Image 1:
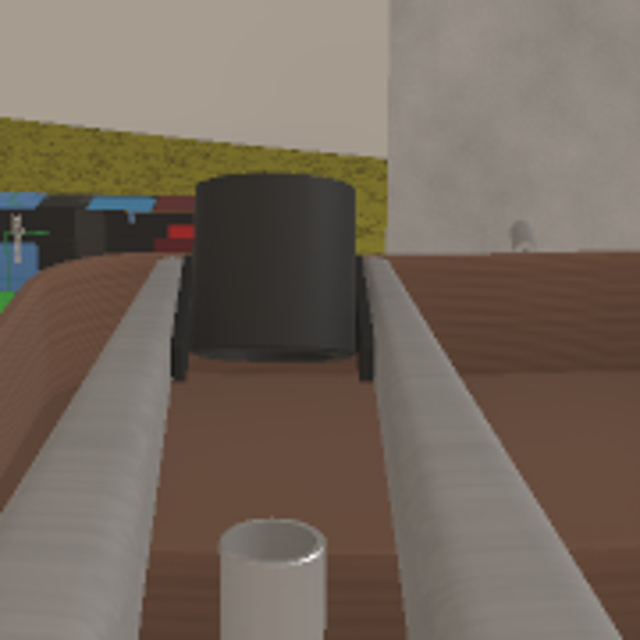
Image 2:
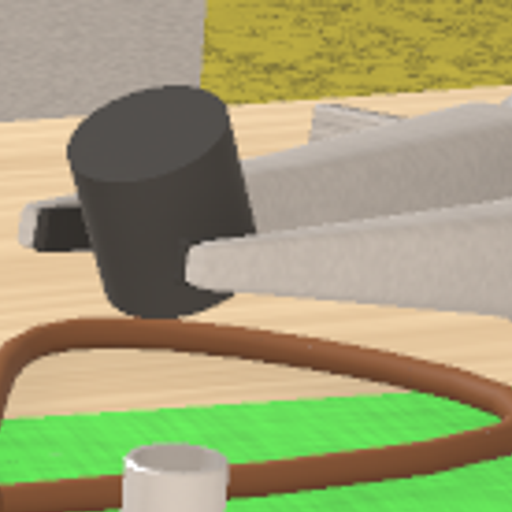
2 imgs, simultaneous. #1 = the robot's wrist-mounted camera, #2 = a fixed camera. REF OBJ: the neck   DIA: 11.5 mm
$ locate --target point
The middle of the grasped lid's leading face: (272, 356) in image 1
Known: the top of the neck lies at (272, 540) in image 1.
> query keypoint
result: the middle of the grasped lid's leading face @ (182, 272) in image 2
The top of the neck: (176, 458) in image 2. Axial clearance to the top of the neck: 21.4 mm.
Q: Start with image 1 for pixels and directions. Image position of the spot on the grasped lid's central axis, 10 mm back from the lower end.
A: (274, 263)
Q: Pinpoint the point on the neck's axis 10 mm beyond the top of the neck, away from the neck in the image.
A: (272, 458)
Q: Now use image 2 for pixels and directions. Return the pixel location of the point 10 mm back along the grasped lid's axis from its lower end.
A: (163, 196)
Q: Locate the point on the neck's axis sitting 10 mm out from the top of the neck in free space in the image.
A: (182, 371)
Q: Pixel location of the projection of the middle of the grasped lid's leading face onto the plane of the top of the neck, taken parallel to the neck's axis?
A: (169, 461)
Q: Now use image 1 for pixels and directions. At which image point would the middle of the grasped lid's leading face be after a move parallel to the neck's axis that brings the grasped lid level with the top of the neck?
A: (272, 534)
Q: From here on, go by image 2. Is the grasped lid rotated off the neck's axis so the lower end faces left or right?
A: right
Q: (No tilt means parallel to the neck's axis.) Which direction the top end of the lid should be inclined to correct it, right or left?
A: It should be inclined to the right.
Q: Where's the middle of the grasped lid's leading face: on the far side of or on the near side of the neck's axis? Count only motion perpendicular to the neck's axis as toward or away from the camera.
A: near side
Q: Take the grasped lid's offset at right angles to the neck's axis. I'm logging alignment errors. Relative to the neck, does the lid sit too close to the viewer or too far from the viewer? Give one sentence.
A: It sits too close to the viewer.
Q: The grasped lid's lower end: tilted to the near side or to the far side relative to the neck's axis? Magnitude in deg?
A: 20 degrees to the far side
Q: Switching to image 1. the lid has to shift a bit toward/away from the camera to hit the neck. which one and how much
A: toward, 1 mm
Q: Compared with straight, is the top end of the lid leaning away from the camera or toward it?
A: Away
